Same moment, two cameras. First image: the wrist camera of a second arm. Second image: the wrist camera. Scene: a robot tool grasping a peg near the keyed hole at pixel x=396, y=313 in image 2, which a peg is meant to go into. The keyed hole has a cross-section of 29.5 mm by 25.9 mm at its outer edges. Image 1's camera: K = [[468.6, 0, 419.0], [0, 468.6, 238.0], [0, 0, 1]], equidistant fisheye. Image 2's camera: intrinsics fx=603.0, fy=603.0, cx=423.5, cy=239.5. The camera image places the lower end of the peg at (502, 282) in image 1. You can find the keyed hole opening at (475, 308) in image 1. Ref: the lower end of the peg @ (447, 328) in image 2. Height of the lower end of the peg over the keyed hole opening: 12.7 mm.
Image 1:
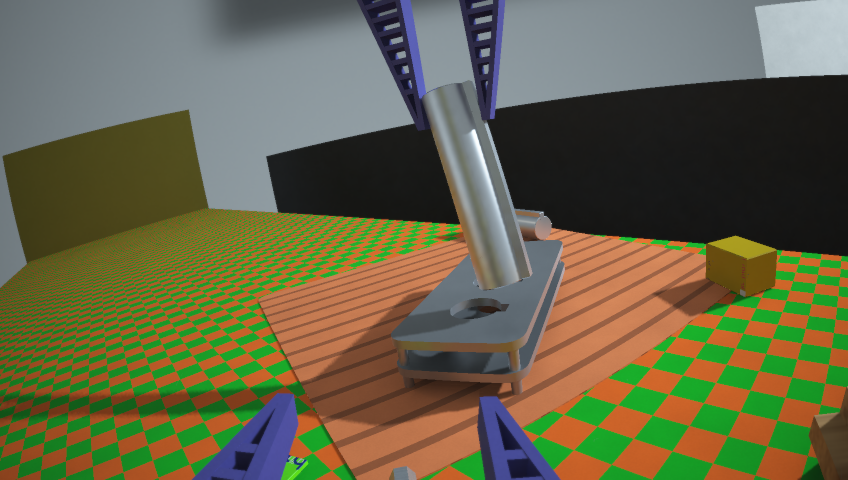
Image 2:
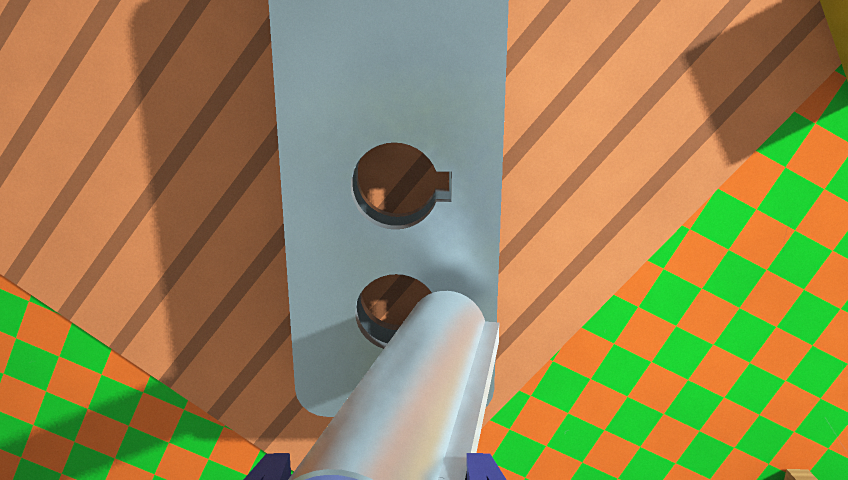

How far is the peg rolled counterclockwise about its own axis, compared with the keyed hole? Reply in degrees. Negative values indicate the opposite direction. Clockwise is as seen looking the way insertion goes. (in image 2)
0
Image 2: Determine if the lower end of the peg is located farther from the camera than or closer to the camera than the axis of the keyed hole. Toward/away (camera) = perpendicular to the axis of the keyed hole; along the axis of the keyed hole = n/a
closer
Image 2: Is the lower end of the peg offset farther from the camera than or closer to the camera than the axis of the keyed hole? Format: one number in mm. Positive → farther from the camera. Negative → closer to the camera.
-1.0
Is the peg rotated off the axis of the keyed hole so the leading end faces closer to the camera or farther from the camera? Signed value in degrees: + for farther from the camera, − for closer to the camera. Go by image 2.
+6
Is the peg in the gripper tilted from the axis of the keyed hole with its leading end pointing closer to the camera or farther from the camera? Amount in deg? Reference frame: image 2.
farther, 6°
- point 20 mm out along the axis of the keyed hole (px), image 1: (469, 270)
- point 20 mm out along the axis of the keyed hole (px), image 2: (393, 342)
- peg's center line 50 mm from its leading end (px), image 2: (411, 402)
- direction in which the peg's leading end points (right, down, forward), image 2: [0.19, -0.17, 0.97]
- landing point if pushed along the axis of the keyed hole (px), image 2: (445, 310)
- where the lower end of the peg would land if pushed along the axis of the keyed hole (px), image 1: (505, 306)
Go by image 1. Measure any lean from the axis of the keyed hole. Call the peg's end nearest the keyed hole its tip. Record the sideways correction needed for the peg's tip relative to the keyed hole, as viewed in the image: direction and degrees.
Left, 8°
